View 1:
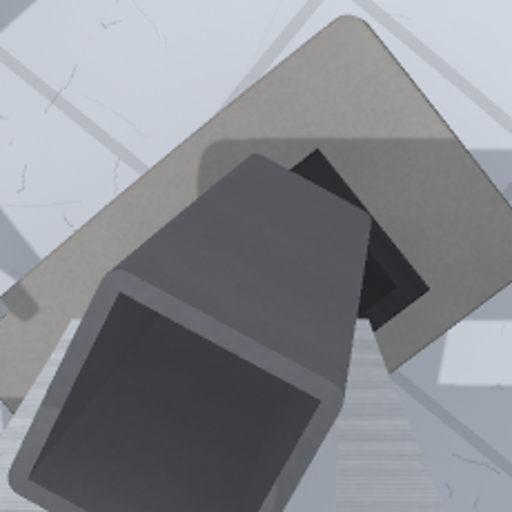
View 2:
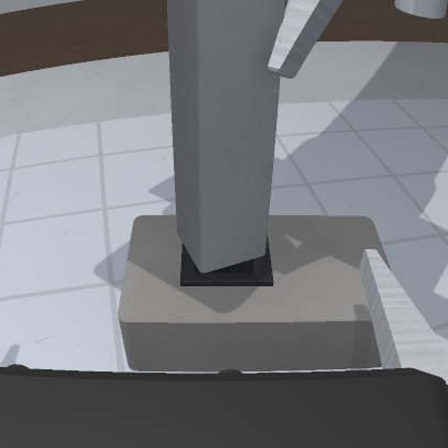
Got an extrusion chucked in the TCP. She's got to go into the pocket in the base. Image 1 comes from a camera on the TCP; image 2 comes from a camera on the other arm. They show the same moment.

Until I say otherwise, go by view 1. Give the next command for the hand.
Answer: Roll the extrusion 23° clockwise, as seen from its tail end. Move the extrusion 3 mm to the right and 6 mm toward the bottom of the picture. Then slide it straight in.
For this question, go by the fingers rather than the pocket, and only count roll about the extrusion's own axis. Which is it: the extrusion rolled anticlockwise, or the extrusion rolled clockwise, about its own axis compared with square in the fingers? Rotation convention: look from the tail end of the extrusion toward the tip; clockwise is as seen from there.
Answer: clockwise
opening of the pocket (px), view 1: (302, 275)
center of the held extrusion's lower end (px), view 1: (280, 243)
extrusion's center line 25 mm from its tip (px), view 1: (261, 276)
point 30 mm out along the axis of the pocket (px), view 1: (285, 319)
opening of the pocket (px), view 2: (225, 250)
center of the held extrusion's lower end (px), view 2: (220, 242)
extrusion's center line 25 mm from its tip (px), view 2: (221, 168)
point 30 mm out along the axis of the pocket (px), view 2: (228, 167)
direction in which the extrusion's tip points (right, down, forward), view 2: [0.00, 0.73, 0.68]
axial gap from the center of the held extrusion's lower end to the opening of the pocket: 9 mm
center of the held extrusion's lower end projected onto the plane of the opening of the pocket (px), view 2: (219, 264)
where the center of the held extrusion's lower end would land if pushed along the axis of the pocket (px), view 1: (285, 234)
